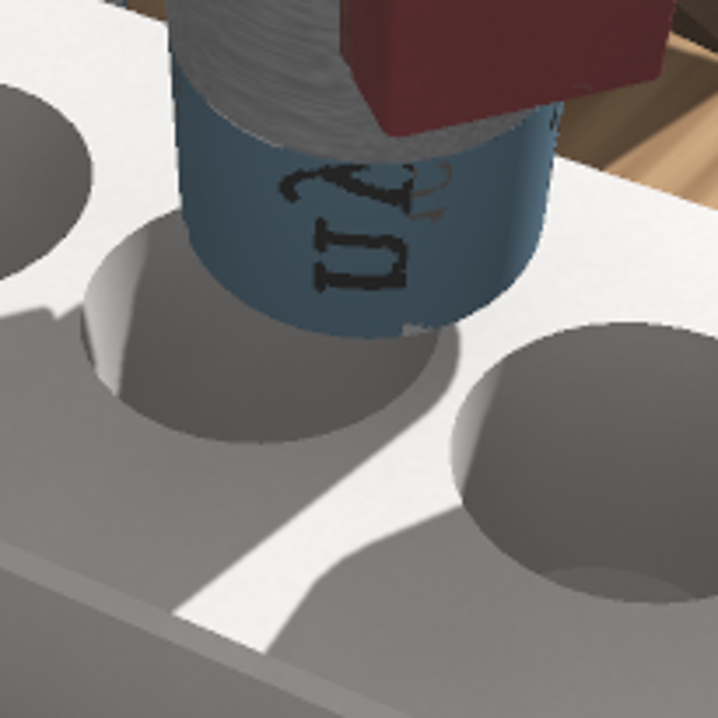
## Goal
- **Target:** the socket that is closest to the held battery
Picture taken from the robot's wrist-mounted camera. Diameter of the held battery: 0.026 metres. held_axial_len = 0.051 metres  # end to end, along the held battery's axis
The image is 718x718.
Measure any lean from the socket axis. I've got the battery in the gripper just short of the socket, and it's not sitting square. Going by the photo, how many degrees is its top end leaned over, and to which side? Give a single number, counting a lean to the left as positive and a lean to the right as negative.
-2°
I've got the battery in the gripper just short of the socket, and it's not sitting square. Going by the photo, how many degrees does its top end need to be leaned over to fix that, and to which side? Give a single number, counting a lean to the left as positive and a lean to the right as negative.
2°
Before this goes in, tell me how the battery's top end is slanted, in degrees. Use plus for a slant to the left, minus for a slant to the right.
-2°
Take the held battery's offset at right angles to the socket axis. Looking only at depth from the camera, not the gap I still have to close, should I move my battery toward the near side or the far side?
Toward the near side.
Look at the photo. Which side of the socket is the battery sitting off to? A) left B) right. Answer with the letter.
B
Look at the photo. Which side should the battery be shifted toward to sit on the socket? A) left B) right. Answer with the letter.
A
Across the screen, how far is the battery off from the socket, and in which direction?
7.7 mm to the right
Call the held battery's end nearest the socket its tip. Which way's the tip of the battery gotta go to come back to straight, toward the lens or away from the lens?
Toward
